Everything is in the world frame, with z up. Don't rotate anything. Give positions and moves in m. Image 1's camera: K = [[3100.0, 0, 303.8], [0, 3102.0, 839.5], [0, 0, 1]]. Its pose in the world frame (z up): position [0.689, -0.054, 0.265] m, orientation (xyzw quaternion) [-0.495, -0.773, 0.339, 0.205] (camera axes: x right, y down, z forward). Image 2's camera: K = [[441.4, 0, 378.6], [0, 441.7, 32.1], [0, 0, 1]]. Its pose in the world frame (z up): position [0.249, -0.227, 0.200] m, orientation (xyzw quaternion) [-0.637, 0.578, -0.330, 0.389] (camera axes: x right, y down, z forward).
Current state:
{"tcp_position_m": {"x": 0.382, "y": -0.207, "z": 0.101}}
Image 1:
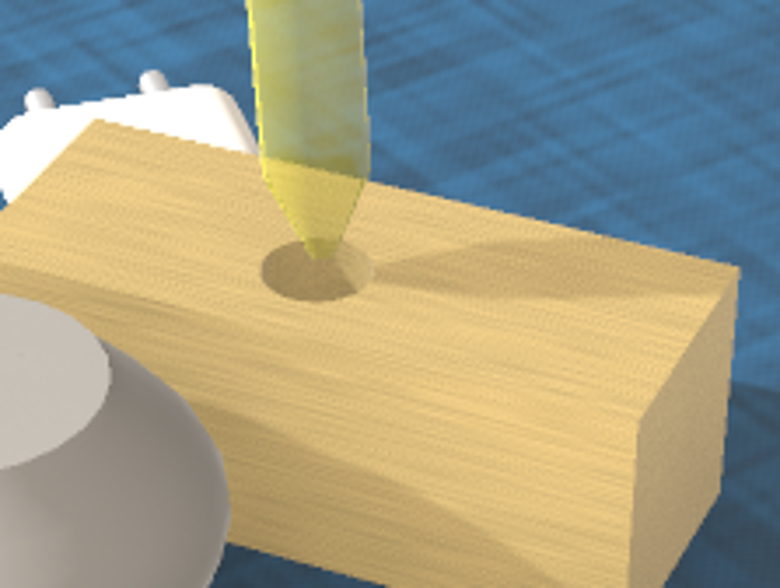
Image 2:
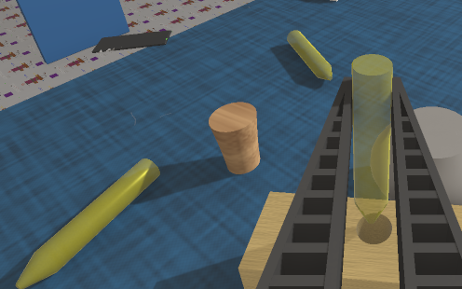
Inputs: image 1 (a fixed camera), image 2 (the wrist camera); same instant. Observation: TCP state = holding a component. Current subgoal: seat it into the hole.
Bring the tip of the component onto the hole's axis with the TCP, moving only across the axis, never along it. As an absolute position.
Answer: {"x": 0.381, "y": -0.208, "z": 0.101}
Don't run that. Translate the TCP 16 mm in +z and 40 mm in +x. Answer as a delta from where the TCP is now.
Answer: {"x": 0.040, "y": 0.000, "z": 0.016}
